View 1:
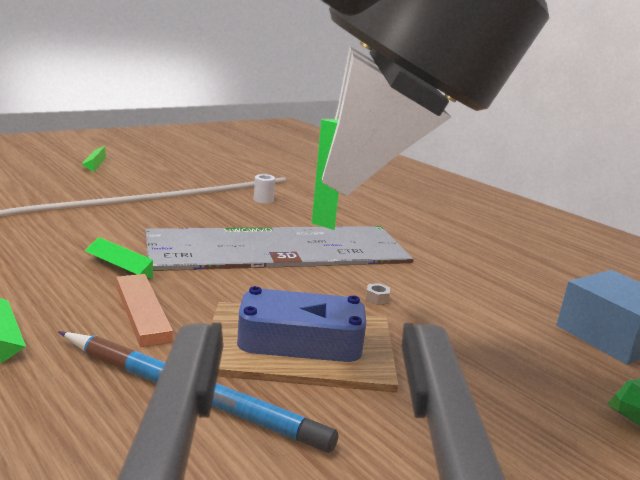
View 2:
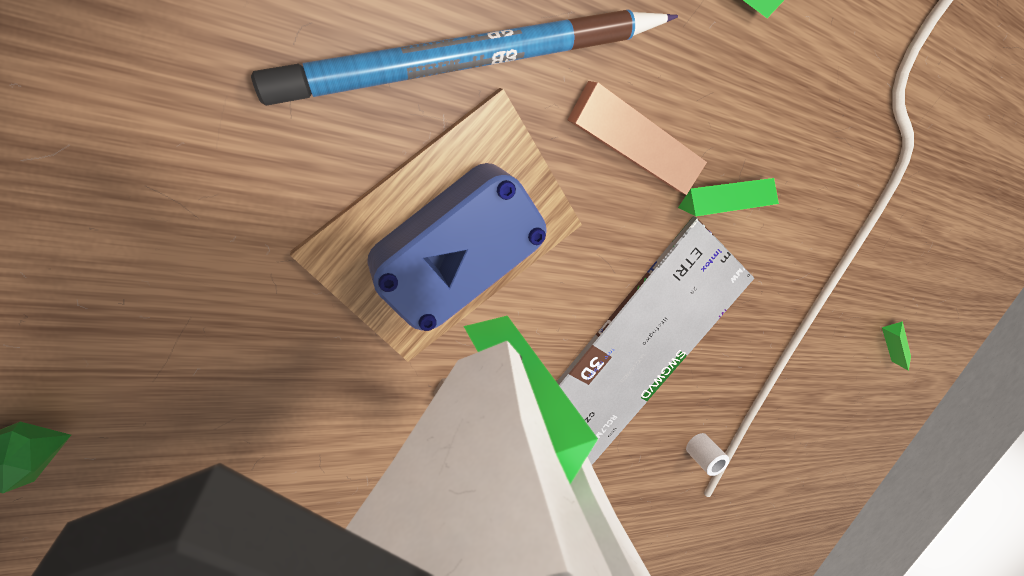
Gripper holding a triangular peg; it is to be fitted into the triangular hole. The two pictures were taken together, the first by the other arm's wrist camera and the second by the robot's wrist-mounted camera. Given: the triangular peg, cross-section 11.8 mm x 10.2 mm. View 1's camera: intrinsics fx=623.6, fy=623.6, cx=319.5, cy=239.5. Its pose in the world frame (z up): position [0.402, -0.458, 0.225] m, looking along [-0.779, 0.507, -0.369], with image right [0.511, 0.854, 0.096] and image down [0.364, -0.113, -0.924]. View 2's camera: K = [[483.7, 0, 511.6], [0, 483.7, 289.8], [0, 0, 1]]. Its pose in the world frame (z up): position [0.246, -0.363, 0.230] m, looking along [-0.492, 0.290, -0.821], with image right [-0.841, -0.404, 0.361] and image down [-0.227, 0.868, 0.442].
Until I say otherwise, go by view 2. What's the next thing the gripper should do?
It's lined up and straight, so slide it straight in.
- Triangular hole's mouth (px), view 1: [317, 309]
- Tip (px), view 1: [326, 224]
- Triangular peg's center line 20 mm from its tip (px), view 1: [331, 181]
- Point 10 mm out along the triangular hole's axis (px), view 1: [319, 290]
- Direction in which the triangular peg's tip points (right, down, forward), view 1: [-0.09, 0.92, 0.37]
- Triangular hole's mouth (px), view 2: [446, 266]
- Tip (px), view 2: [486, 331]
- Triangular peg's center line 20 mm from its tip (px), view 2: [515, 377]
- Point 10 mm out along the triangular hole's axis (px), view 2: [454, 278]
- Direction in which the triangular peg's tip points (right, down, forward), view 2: [-0.36, -0.44, 0.82]
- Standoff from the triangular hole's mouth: 42.4 mm
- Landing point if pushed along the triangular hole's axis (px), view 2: [445, 265]
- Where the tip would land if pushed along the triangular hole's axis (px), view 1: [317, 310]
